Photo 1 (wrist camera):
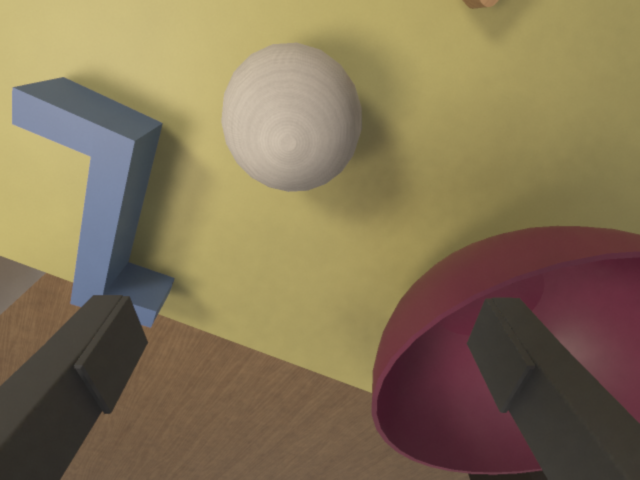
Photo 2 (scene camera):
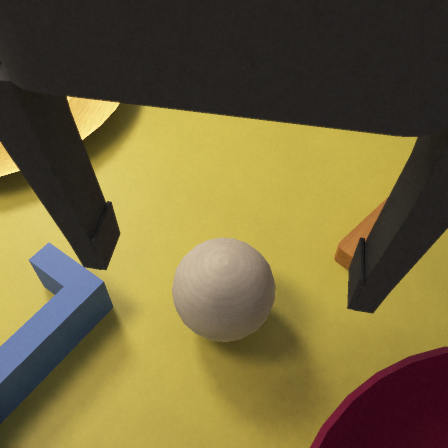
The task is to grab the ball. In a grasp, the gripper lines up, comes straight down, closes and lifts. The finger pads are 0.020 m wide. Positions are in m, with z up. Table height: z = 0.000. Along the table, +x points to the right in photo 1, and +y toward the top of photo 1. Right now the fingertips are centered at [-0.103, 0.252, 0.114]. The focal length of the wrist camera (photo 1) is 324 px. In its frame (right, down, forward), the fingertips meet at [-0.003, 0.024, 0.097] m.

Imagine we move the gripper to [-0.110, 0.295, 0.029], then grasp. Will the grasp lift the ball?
Yes
